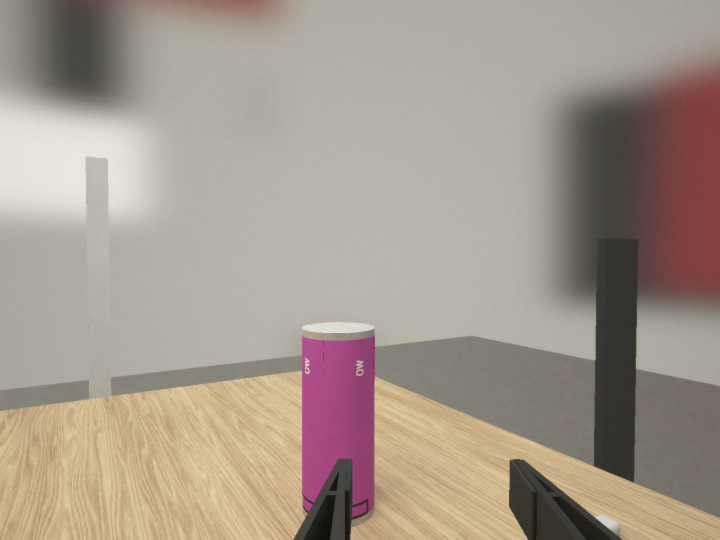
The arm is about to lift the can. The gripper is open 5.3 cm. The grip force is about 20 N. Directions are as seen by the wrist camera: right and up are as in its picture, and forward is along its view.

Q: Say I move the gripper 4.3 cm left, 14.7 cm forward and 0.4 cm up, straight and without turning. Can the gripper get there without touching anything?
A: Yes.

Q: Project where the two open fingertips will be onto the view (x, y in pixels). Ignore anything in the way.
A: (290, 373) and (371, 374)

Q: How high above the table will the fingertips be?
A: 10.9 cm

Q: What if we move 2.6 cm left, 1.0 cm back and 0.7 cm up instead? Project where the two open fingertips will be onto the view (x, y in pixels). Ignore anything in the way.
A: (270, 475) and (438, 476)

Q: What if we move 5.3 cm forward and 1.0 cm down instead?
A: (354, 451) and (471, 451)
